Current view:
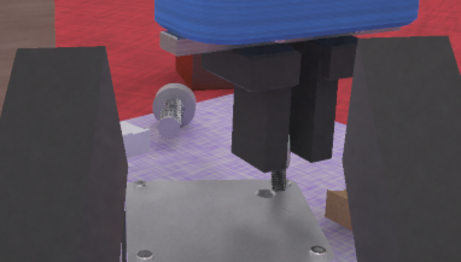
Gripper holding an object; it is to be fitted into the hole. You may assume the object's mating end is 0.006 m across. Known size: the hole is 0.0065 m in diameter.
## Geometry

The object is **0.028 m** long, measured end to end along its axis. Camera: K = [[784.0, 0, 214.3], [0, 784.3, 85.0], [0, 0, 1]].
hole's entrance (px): (265, 193)
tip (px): (278, 189)
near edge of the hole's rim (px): (265, 197)
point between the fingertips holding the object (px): (281, 156)
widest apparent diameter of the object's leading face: 15 px
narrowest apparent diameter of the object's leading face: 6 px
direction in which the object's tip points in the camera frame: [0.02, 0.97, 0.25]
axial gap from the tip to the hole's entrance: 1 mm
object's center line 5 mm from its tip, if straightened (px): (279, 177)
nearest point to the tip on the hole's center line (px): (265, 190)
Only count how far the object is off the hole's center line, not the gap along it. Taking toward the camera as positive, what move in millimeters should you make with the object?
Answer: 2 mm
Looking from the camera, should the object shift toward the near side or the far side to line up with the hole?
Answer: Near side
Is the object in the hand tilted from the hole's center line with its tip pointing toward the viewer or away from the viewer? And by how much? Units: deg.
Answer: toward, 2°
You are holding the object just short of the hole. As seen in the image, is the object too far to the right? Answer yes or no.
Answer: Yes
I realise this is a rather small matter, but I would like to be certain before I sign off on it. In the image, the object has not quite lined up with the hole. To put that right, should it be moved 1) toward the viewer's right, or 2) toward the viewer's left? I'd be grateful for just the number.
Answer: 2
